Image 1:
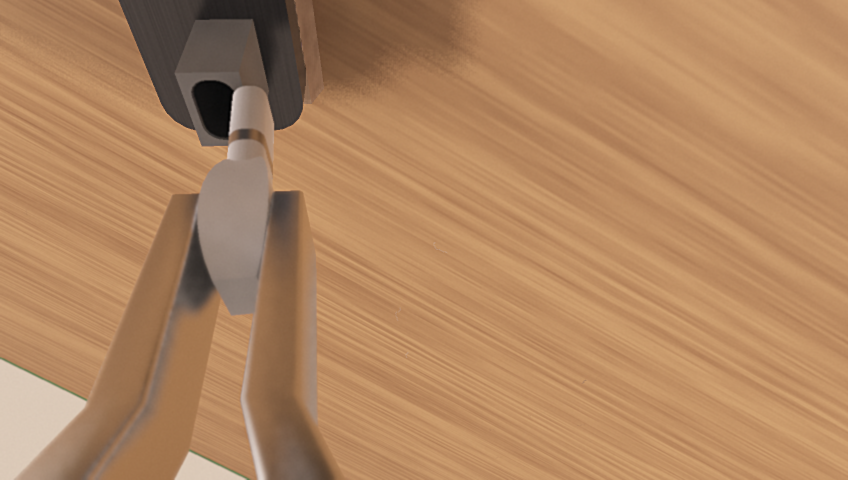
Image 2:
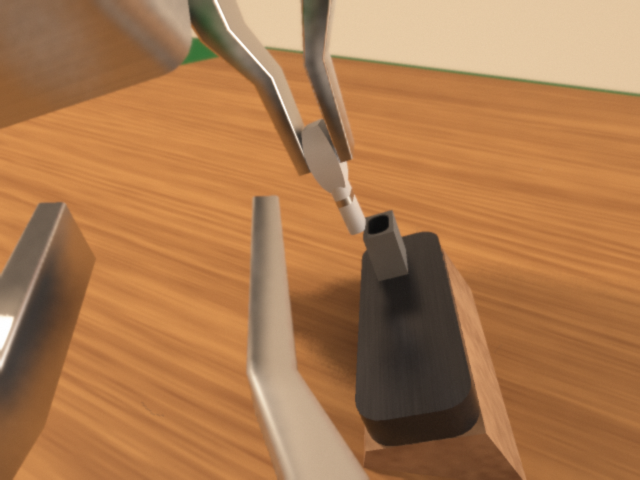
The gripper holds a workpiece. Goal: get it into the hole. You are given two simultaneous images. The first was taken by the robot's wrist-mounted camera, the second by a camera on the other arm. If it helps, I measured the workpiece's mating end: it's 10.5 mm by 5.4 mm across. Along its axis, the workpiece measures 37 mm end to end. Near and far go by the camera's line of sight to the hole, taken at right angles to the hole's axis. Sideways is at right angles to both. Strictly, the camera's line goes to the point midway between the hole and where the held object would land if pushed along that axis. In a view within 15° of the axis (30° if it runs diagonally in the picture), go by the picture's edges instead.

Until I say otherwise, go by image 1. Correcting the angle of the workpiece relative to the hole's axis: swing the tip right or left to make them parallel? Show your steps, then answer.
Tip at [254, 109]
30 mm back along its center line: [245, 255]
If it were straight, that would be at [225, 246]
The difference has a component of 22.4 px right
At about 7.7 px/mm, that's 22.4 / 7.7 = 2.9 mm
Its back end leans asin(2.9 / 30) = 6° that way, so its tip points left
=> right
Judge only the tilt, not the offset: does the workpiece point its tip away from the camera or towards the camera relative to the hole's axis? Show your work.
If it were straight, the workpiece would be seen about 38° from end-on
It's seen about 41° from end-on
Its back end leans 41 - 38 = 3° away from the camera, so its tip points towards the camera
=> towards
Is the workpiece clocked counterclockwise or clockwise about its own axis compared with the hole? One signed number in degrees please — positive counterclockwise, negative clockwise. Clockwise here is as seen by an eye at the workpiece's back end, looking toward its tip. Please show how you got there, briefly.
Across its tip, its midline runs from [239, 110] to [269, 108]
Matched to the hole, that would run from [239, 110] to [269, 108]
So it's rolled about 0°
=> 0
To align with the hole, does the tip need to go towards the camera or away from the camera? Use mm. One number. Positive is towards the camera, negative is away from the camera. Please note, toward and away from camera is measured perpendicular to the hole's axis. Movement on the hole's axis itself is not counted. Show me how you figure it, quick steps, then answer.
Image 1: tip at [254, 109], hole at [219, 111]
Image 2: tip at [358, 227], hole at [378, 224]
Let g be the gap along the axis, d the offset away from image 1's camera, and s the offset to the right in image 1
s ≈ 5.4 mm
In image 1 it looks -2.1 mm out along the axis: 0.63 g + 0.77 d - 0.03 s = -2.1
In image 2 it looks 1.2 mm out along the axis: 0.89 g + 0.38 d + 0.24 s = 1.2
Solving: g = 1.5 mm, d = -3.7 mm
=> -3.7
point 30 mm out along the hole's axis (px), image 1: [181, 245]
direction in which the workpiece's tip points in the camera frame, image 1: [-0.14, -0.81, 0.58]
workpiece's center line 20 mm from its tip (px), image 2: [333, 173]
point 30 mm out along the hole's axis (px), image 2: [348, 141]
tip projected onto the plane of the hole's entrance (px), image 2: [359, 231]
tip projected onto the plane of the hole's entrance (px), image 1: [255, 104]
